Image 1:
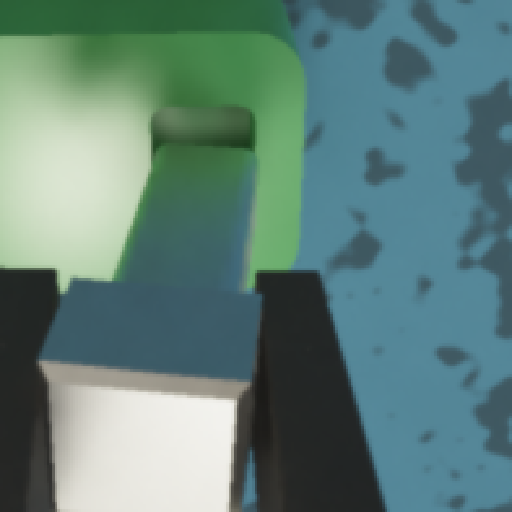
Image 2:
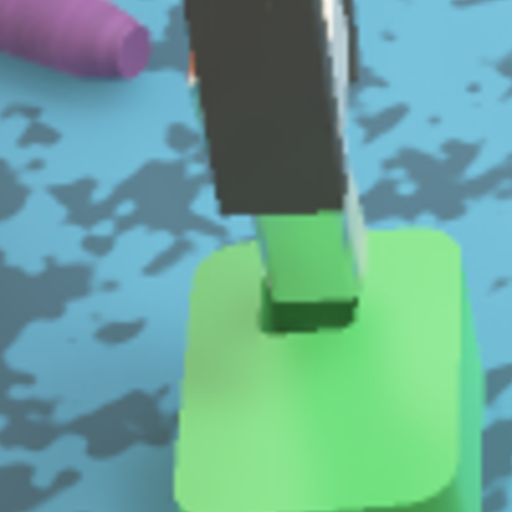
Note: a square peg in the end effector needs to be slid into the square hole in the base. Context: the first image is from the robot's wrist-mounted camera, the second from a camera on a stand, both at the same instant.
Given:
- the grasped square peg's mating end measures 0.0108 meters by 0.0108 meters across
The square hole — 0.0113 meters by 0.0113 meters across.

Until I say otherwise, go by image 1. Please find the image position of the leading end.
(205, 192)
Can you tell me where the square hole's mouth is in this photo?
(203, 154)
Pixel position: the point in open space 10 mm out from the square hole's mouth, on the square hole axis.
(206, 198)
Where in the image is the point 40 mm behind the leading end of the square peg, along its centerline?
(143, 450)
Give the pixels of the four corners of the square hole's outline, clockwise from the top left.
(149, 107), (255, 105), (254, 198), (152, 200)
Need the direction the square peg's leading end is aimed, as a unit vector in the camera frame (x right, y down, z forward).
[0.15, -0.41, 0.90]
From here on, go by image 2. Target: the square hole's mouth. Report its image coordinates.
(308, 299)
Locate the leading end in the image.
(318, 264)
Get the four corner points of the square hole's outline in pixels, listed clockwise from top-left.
(262, 270), (359, 262), (356, 328), (258, 336)
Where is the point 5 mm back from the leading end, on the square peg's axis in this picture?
(311, 236)
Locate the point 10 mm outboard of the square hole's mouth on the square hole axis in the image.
(295, 234)
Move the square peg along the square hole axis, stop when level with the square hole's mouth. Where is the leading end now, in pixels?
(325, 296)
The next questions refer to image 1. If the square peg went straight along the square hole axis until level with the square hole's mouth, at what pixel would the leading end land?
(204, 169)
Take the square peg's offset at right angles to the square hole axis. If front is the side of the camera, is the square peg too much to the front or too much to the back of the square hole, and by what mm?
Too much to the back, 1.9 mm.
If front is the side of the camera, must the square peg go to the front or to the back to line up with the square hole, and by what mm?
To the front, 1.9 mm.
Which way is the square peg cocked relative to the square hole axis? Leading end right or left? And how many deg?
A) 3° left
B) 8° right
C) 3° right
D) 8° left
B
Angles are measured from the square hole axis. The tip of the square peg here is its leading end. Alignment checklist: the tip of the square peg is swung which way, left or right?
right
